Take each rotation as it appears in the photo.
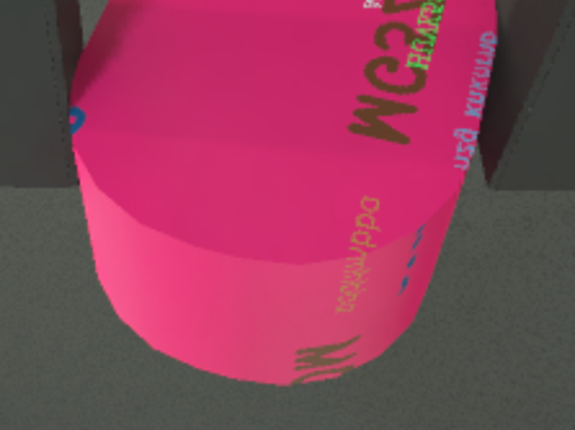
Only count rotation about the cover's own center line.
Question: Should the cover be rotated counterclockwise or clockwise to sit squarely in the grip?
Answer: Counterclockwise
